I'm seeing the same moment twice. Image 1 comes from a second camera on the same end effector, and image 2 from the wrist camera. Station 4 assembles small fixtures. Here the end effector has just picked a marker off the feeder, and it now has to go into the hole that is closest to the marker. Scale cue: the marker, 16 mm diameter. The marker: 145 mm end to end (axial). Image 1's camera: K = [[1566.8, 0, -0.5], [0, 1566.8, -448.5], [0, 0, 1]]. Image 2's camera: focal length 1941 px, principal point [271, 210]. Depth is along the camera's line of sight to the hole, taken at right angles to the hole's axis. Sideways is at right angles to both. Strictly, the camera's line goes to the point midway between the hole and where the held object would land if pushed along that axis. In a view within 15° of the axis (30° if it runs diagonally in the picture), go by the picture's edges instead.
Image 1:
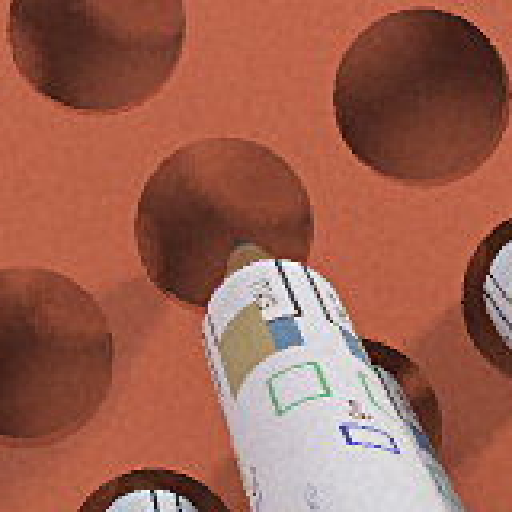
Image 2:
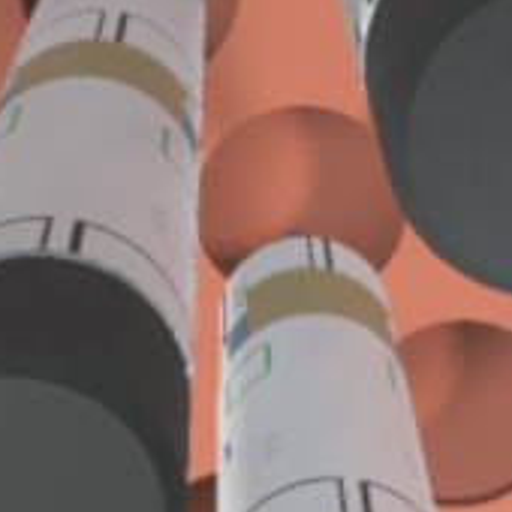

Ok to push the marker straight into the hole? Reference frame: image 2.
Yes. It's lined up and straight, so push it straight in.
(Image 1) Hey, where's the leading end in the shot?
[240, 244]
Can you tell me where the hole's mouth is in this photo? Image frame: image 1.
[224, 227]
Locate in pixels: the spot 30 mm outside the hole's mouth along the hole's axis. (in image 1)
[266, 337]
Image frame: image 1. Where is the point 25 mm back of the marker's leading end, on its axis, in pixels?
[277, 339]
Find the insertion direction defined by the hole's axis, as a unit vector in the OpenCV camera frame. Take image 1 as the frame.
[-0.01, 0.03, 1.00]
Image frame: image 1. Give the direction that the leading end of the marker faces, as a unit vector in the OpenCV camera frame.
[-0.01, 0.03, 1.00]
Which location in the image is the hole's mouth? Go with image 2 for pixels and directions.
[300, 208]
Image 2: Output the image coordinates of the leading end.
[295, 235]
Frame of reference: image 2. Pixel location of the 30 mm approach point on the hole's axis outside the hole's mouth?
[313, 308]
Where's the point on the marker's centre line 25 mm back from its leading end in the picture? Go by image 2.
[304, 323]
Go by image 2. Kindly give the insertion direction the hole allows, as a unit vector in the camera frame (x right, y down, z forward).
[-0.02, -0.32, 0.95]
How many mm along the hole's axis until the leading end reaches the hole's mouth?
7 mm
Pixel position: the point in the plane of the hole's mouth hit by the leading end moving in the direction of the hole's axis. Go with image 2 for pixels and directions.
[292, 214]
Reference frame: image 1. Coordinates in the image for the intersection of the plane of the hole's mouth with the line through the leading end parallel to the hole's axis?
[231, 222]
